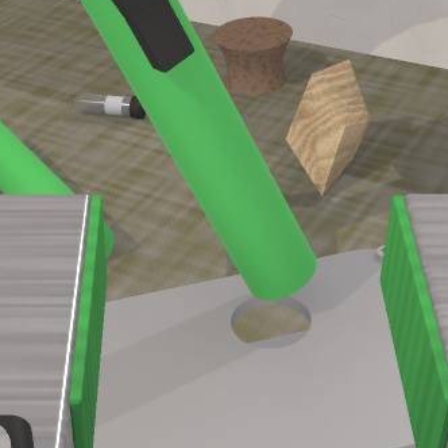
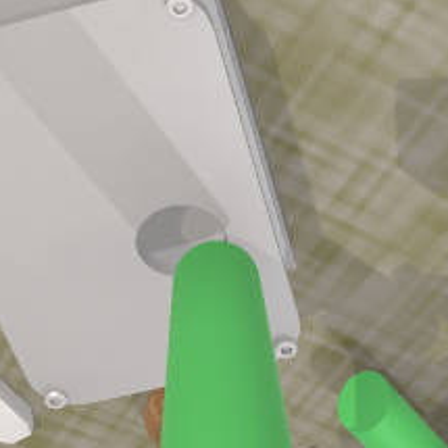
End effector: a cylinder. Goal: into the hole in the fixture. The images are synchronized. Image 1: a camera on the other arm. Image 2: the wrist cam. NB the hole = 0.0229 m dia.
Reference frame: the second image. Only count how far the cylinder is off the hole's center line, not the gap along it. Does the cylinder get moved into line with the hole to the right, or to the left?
left
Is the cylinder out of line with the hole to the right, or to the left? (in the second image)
right
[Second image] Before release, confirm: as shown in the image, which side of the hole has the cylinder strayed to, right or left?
Right
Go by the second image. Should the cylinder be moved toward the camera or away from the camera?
toward the camera
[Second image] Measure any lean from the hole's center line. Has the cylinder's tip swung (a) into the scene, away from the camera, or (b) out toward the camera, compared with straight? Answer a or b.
a
